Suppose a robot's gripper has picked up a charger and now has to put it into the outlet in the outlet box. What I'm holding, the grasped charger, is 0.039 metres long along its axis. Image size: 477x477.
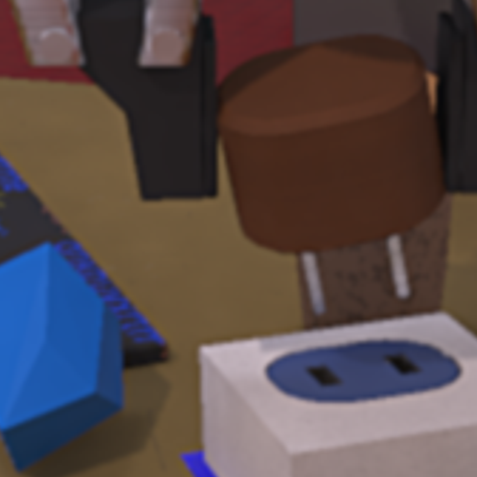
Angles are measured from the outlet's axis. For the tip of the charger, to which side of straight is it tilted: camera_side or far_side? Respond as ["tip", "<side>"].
["tip", "far_side"]
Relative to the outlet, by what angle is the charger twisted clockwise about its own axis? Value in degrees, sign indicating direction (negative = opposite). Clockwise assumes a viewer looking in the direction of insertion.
15
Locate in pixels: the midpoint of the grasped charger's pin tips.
(359, 293)
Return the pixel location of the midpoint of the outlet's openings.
(363, 369)
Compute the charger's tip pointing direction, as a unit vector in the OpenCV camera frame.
[0.18, 0.85, 0.50]
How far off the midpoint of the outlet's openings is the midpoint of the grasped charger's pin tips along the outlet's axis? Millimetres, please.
11.8 mm
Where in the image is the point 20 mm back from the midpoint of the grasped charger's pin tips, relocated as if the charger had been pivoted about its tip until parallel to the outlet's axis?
(357, 165)
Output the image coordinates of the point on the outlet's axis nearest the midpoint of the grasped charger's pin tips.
(362, 295)
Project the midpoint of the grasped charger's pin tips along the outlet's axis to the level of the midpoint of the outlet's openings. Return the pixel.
(360, 367)
